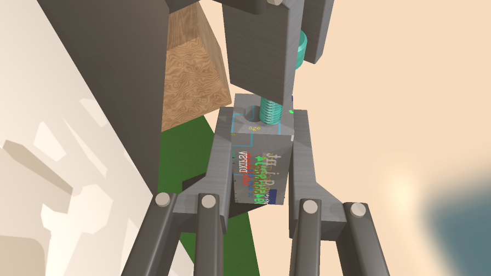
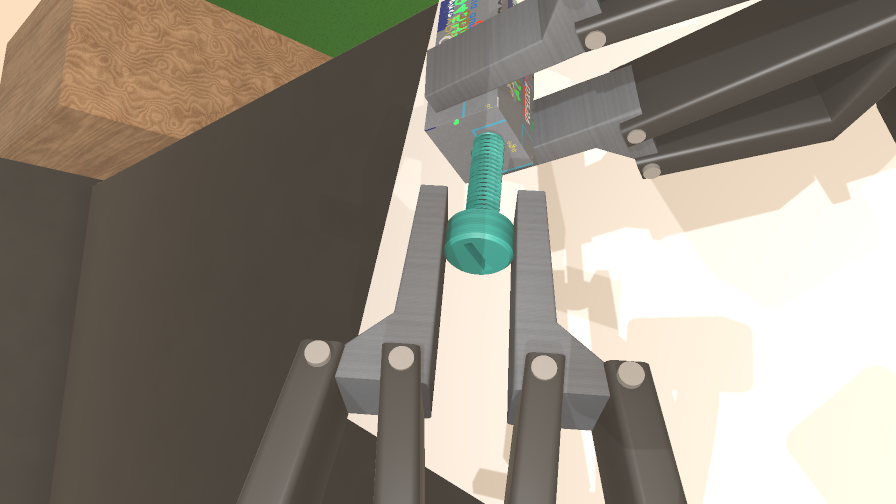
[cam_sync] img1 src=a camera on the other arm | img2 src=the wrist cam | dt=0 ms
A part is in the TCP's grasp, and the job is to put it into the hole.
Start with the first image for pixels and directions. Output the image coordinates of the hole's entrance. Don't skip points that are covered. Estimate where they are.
[254, 113]
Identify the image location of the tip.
[270, 117]
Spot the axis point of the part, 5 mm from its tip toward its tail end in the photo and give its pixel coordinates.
[271, 107]
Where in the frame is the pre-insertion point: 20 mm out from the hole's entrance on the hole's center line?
[255, 72]
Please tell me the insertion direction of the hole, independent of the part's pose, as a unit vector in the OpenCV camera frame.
[0.01, 0.62, 0.78]
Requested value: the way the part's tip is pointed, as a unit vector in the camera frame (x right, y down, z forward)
[-0.03, 0.63, 0.78]
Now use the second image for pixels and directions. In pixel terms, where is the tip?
[489, 142]
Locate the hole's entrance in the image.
[487, 155]
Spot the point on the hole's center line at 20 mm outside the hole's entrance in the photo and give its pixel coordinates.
[483, 217]
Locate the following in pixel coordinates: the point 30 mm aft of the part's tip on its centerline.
[479, 239]
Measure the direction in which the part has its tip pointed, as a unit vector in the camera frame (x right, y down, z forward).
[0.11, -0.81, 0.58]
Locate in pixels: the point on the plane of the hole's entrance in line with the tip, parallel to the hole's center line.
[489, 136]
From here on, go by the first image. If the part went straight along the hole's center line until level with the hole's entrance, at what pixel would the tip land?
[269, 121]
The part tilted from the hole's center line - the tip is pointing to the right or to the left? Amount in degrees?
Left, 2.6 deg
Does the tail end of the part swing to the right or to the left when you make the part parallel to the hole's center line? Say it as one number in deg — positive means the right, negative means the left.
-2.6
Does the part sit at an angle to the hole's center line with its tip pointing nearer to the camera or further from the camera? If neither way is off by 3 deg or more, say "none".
none
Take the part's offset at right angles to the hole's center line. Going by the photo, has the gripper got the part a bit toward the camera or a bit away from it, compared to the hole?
A bit toward the camera, 3.4 mm.
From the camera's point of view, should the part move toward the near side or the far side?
Toward the far side.
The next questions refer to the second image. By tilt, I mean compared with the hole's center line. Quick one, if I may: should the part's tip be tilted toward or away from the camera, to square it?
Toward
